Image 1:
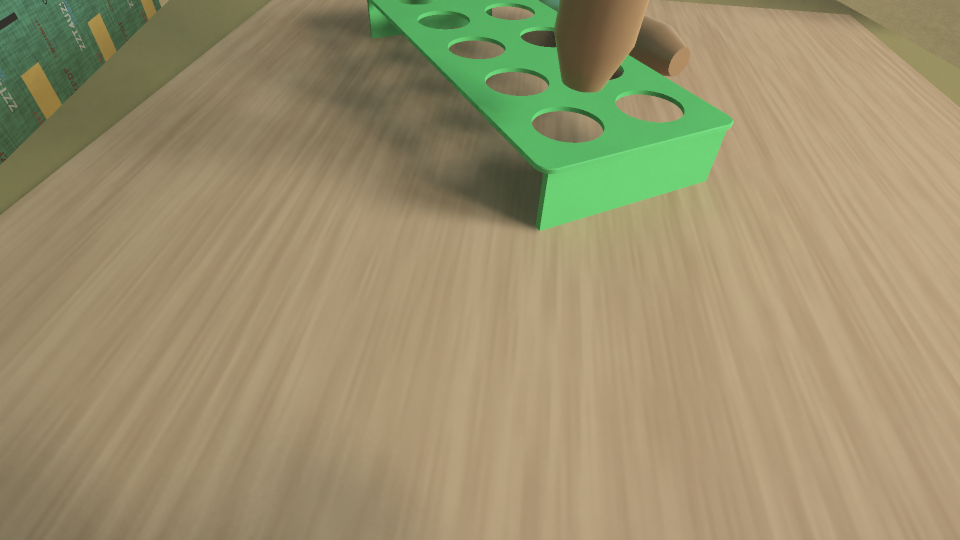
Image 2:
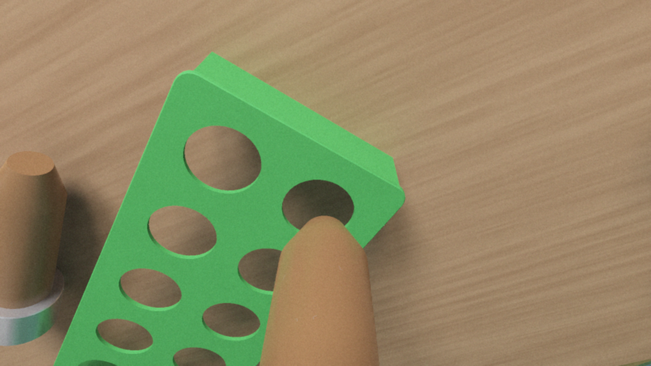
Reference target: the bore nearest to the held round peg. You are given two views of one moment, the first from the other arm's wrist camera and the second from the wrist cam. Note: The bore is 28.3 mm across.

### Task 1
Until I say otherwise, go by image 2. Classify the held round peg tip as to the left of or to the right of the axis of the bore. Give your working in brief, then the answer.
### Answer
Leading end at (324, 234), bore at (318, 210)
Gap along the axis ≈ 18.9 mm
Pushed straight in, it lands at (325, 202)
Its miss has a component of 7.4 px to the right
Scale that way ≈ 2.59 px/mm
Offset = 7.4 / 2.59 = 2.9 mm
Answer: Right
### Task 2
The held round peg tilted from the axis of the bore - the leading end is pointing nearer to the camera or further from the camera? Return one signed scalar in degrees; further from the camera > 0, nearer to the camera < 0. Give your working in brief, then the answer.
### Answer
If it were straight, the held round peg would be seen about 40° from end-on
It's seen about 36° from end-on
Its rear end leans 40 - 36 = 4° nearer to the camera, so its leading end points further from the camera
Answer: 4
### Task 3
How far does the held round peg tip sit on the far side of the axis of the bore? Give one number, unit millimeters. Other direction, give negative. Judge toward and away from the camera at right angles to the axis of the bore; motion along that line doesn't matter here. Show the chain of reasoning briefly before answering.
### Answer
Image 2: leading end at (324, 234), bore at (318, 210)
Image 1: leading end at (582, 82), bore at (567, 123)
Let g be the gap along the axis, d the offset away from image 2's camera, and s the offset to the right in image 2
s ≈ 2.8 mm
In image 2 it looks 8.1 mm out along the axis: 0.6 g + 0.8 d - 0.01 s = 8.1
In image 1 it looks 14.8 mm out along the axis: 0.89 g + 0.18 d - 0.43 s = 14.8
Solving: g = 18.8 mm, d = -3.9 mm
Answer: -3.9
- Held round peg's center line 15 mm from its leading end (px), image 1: (593, 39)
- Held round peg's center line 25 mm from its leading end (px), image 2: (322, 285)
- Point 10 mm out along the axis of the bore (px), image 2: (316, 226)
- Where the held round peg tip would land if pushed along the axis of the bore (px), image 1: (573, 129)
